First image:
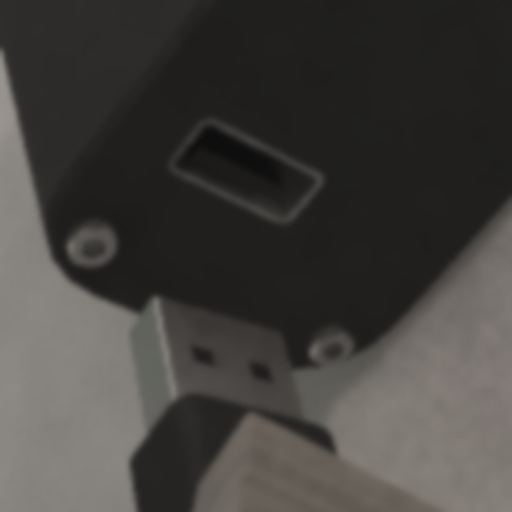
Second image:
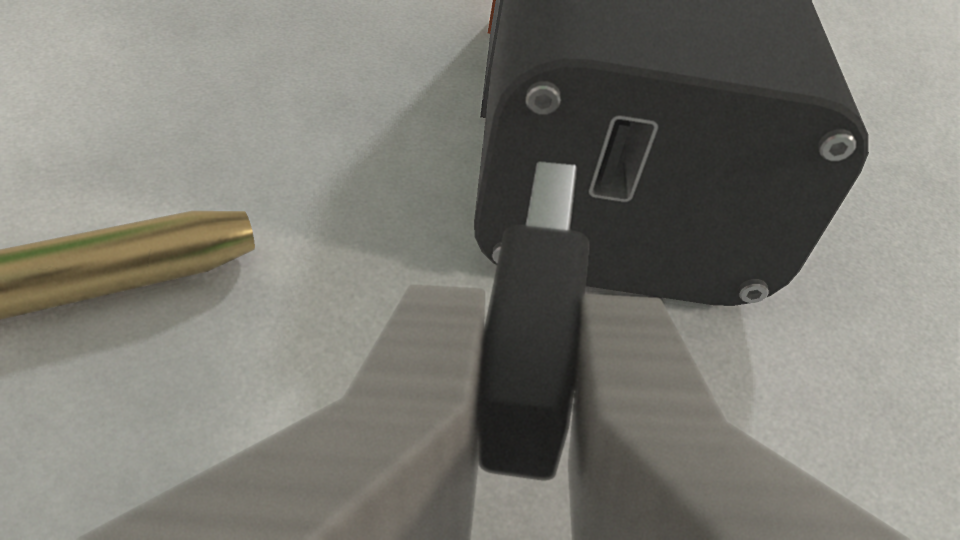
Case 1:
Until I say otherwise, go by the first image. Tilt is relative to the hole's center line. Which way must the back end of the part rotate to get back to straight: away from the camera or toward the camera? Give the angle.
Toward the camera, 2.2°
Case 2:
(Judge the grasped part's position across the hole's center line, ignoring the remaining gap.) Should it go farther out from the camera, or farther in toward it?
Farther in toward the camera, 4.7 mm.
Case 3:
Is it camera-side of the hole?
No.
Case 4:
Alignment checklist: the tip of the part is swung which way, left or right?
right
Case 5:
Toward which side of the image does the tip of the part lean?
Right
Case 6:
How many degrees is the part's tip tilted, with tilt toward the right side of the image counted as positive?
4.5°
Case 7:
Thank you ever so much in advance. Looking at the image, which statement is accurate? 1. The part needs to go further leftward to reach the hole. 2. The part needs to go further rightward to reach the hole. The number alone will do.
2
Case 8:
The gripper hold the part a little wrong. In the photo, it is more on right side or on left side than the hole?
Left side
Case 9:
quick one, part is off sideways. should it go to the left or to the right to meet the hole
to the right
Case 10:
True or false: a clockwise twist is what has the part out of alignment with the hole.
False
